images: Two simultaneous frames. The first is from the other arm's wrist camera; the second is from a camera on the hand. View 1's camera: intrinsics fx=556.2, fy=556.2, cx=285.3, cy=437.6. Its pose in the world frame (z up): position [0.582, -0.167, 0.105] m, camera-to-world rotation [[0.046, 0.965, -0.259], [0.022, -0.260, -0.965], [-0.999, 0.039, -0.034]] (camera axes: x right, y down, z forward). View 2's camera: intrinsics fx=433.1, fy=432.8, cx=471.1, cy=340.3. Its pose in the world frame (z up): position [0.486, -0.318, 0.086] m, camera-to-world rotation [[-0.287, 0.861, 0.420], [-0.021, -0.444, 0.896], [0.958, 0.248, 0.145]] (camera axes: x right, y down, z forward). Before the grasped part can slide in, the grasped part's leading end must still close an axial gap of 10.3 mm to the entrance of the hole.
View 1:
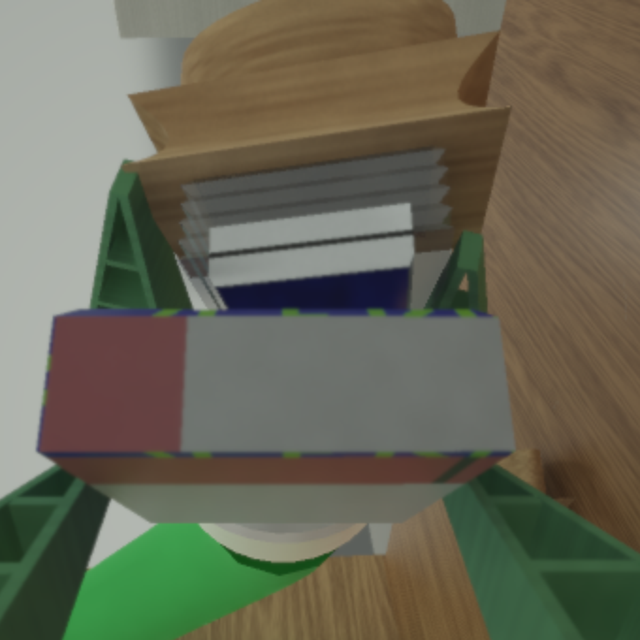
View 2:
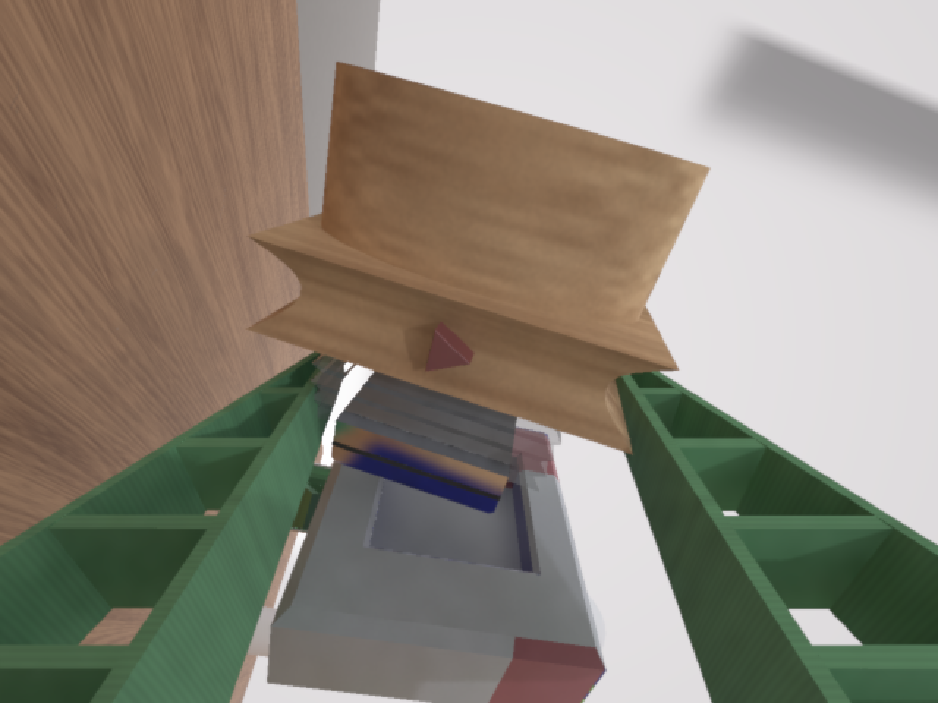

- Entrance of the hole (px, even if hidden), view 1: (275, 387)
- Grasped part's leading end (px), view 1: (320, 323)
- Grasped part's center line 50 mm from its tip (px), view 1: (314, 84)
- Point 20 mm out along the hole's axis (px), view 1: (275, 279)
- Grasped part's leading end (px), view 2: (432, 437)
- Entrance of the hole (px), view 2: (456, 490)
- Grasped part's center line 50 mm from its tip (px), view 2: (502, 177)
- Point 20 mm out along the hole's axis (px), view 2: (481, 414)
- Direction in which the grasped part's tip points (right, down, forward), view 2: [-0.25, 0.86, 0.45]
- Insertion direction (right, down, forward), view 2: [-0.25, 0.86, 0.45]
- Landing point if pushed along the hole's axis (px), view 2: (422, 475)
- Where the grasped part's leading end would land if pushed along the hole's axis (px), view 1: (322, 381)
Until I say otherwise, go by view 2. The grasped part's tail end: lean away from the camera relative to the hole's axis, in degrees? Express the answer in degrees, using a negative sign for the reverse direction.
0
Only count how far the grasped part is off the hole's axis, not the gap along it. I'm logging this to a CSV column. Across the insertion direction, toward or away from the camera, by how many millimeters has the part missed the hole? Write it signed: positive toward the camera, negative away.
-1
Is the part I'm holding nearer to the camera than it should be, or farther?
It's farther than it should be.
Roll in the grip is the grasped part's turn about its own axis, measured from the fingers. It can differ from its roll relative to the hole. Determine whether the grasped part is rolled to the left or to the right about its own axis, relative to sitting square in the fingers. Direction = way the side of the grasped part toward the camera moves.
Left
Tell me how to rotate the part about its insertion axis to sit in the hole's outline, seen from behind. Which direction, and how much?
Counterclockwise, 11 degrees
